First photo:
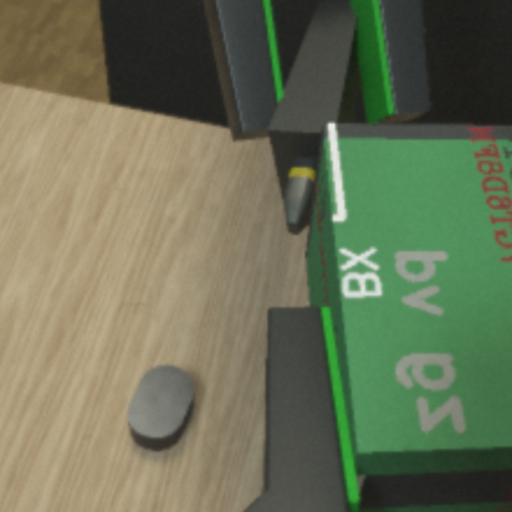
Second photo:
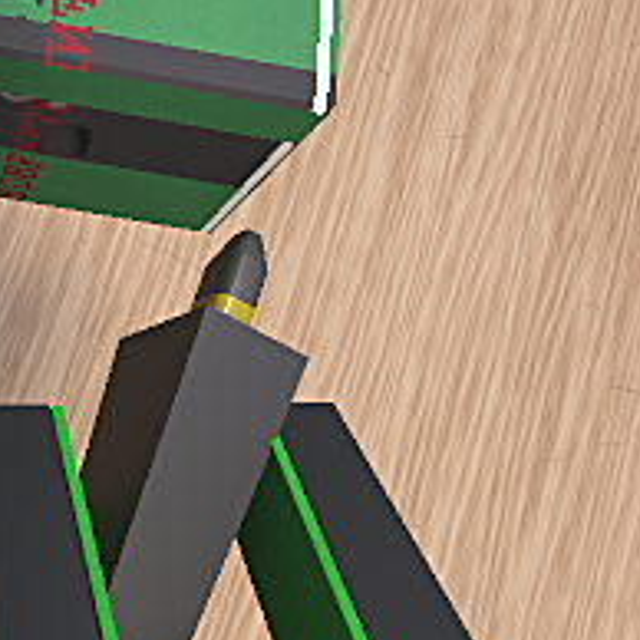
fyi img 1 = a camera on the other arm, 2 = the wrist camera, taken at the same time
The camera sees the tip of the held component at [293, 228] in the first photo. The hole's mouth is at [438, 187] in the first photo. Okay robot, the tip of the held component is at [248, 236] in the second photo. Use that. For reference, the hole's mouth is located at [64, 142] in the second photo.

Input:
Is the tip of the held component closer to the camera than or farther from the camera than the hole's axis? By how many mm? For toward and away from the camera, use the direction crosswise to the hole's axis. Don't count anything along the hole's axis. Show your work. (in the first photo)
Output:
The first photo: tip at [293, 228], hole at [438, 187]
The second photo: tip at [248, 236], hole at [64, 142]
Let g be the gap along the axis, d the offset away from the first photo's camera, and s the offset to the right in the first photo
s ≈ -26.7 mm
In the first photo it looks -1.9 mm out along the axis: 0.78 g - 0.62 d - 0.07 s = -1.9
In the second photo it looks 8.3 mm out along the axis: 0.91 g + 0.39 d - 0.15 s = 8.3
Solving: g = 1.4 mm, d = 7.8 mm
Answer: farther, 7.8 mm
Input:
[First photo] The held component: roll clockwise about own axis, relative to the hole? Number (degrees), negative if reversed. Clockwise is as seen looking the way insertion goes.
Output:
11
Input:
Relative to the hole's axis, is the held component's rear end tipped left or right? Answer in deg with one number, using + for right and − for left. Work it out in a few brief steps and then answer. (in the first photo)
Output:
Tip at [293, 228]
50 mm back along its center line: [337, 50]
If it were straight, that would be at [280, 45]
The difference has a component of 55.5 px right
At about 4.57 px/mm, that's 55.5 / 4.57 = 12.1 mm
Its rear end leans asin(12.1 / 50) = 14° that way, so its tip points left
Answer: 14
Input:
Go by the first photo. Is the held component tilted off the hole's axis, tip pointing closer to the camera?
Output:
yes
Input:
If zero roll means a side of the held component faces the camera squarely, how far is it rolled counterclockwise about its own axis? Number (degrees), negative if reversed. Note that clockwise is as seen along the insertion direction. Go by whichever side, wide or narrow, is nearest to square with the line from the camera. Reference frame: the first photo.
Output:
-16
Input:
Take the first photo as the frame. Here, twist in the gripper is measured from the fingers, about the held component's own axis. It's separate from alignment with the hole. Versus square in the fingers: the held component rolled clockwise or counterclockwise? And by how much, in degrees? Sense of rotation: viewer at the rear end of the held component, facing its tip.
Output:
clockwise, 12°
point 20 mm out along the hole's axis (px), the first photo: [421, 105]
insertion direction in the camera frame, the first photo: [0.08, 0.80, -0.59]
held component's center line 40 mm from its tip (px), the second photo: [131, 564]
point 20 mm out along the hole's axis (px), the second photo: [41, 327]
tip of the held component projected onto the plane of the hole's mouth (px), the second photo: [248, 225]
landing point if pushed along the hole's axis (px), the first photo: [293, 234]
